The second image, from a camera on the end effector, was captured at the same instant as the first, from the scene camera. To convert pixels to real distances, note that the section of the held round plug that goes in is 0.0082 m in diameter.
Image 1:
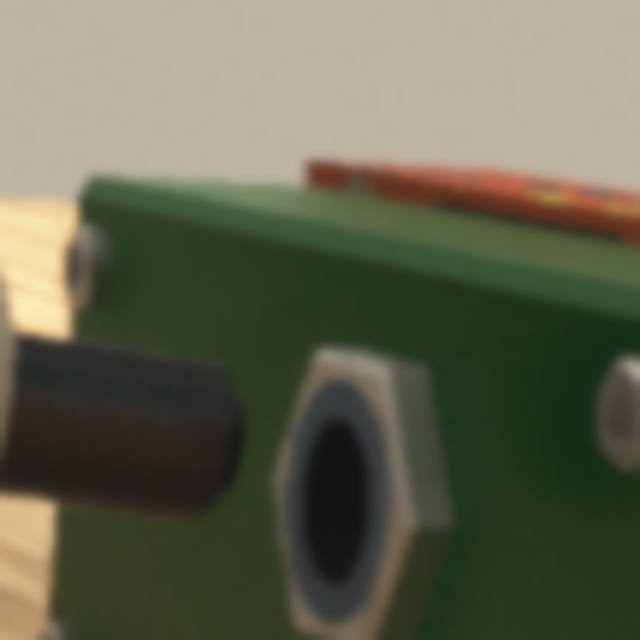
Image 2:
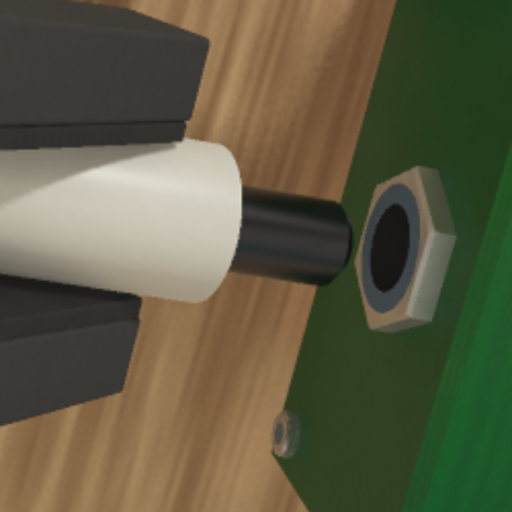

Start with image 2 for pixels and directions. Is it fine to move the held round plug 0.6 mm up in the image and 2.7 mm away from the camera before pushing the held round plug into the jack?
No. Tilt the held round plug's back end 7.4° away from the camera, pivoting on its tip. Then make that move, and slide it straight in.
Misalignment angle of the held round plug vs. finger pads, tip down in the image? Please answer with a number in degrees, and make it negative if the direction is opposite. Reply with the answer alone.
1.9
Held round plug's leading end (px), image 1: [221, 446]
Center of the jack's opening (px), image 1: [335, 501]
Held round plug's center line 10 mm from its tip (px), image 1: [35, 416]
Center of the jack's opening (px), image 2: [389, 247]
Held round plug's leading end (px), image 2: [337, 245]
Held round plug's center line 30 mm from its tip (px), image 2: [42, 195]
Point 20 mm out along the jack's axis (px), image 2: [195, 212]
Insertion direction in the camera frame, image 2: [0.97, 0.18, 0.18]
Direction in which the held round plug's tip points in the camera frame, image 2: [0.93, 0.18, 0.31]
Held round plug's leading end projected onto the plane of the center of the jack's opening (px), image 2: [400, 256]
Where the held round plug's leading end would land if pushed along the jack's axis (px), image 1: [339, 448]
